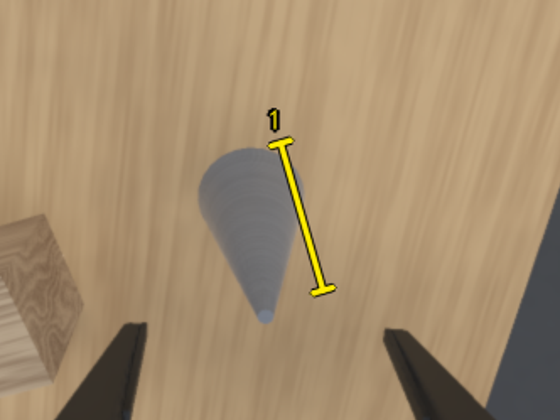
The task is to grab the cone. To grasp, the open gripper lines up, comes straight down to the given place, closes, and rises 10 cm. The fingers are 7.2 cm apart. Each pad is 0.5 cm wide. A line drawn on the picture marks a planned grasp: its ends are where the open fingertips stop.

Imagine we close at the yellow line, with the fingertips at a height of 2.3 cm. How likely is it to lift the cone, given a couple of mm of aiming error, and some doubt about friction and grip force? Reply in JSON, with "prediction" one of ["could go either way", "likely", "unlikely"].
{"prediction": "unlikely"}
